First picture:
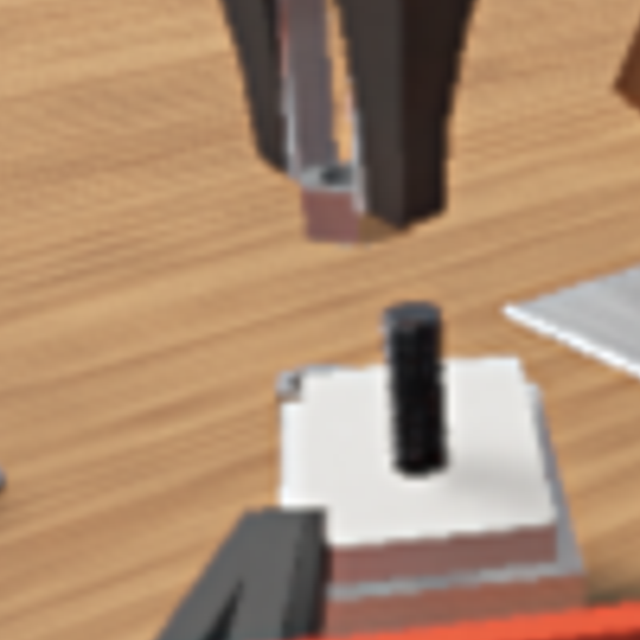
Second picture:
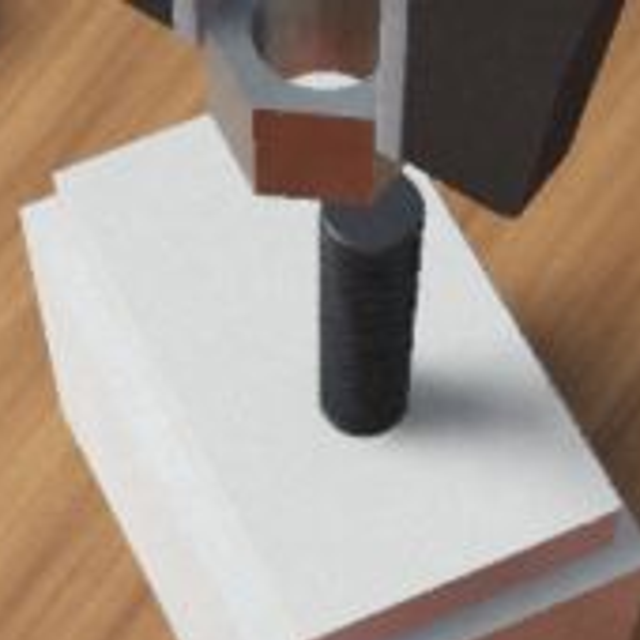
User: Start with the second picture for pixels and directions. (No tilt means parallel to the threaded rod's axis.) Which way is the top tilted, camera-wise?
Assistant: Away from the camera.
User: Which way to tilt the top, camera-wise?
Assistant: Toward the camera.
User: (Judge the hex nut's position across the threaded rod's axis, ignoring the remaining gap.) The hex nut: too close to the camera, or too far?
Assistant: Too close
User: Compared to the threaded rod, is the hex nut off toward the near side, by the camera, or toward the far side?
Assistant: Toward the near side, 4.3 mm.
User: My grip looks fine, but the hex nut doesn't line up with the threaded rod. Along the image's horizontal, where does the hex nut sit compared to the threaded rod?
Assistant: To the left of it.
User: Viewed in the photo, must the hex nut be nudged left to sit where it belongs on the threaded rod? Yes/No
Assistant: No
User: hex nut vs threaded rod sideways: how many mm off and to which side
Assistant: 2.7 mm, left
